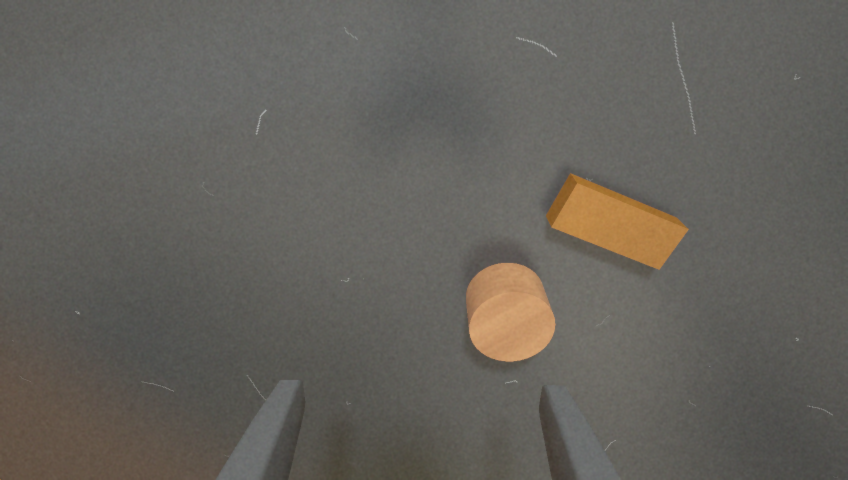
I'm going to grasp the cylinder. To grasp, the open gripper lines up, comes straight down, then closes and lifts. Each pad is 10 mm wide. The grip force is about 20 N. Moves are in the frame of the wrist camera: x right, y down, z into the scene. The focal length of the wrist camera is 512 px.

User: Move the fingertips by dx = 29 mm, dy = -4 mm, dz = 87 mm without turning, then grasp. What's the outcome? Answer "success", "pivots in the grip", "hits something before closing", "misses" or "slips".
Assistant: success
